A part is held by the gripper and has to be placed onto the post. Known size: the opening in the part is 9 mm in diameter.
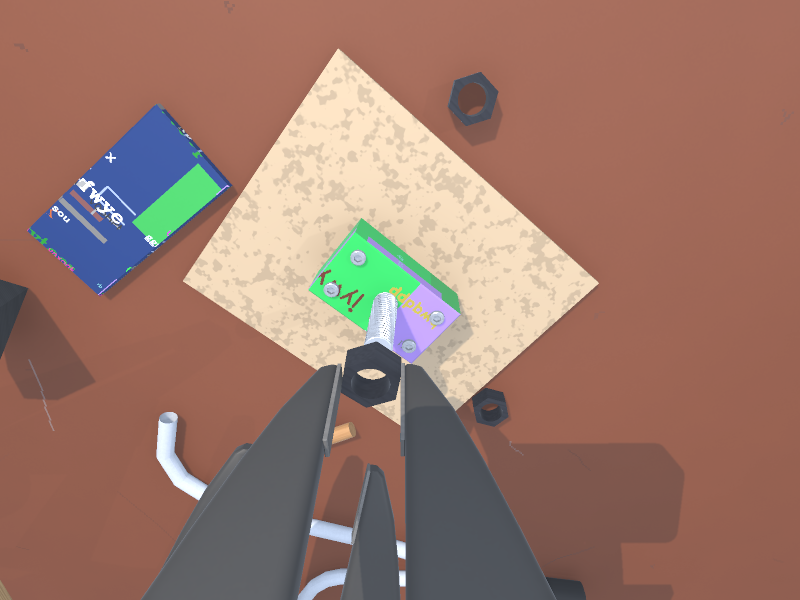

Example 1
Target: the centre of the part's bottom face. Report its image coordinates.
[372, 365]

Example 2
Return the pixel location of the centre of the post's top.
[377, 349]

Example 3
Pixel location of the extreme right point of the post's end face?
[392, 352]

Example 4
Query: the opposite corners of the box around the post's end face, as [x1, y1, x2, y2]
[363, 337, 392, 361]

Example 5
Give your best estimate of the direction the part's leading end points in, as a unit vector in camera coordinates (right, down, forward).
[-0.01, -0.51, 0.86]

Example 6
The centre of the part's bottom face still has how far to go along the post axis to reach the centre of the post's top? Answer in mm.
11 mm

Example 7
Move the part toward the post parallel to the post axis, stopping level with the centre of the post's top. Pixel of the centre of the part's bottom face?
[376, 341]

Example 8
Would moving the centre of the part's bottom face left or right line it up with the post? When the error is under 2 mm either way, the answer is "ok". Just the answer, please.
ok

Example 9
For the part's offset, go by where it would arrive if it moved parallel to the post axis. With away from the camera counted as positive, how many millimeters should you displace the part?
2 mm

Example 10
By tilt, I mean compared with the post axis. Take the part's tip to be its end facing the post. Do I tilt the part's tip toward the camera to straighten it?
No.

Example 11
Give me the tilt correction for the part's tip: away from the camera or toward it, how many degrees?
Away from the camera, 5°

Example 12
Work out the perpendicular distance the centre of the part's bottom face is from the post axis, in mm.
3 mm
